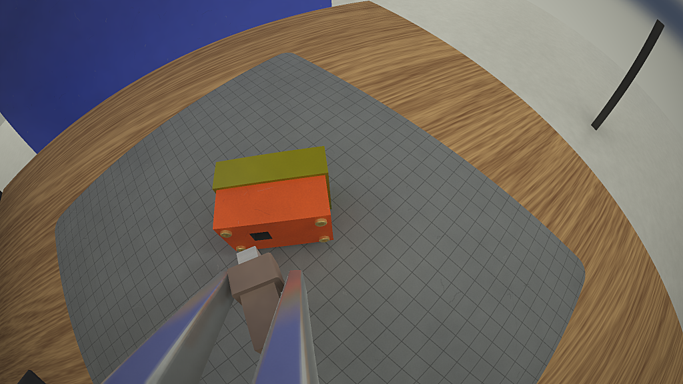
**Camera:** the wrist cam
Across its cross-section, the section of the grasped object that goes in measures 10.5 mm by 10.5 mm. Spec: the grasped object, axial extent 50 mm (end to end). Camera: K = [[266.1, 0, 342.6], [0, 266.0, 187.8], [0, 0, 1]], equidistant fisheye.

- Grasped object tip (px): [249, 255]
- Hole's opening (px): [261, 236]
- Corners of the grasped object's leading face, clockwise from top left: [236, 253], [254, 245], [262, 256], [245, 263]
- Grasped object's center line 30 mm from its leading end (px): [263, 305]
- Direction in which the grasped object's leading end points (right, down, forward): [-0.42, -0.58, 0.70]
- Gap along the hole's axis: 14 mm
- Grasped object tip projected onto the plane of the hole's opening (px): [249, 230]
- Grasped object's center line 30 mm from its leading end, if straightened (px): [252, 314]

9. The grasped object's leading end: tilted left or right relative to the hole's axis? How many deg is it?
Left, 11°

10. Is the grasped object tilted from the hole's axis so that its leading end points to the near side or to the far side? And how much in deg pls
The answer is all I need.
Far side, 21°

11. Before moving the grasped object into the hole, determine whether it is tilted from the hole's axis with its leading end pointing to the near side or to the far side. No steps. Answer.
Far side

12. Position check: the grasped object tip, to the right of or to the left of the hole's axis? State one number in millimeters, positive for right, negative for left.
-6

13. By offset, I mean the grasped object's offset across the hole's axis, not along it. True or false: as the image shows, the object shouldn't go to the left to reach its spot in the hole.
True

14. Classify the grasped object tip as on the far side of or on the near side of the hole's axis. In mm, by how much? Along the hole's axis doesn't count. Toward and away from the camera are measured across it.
Near side, 8 mm
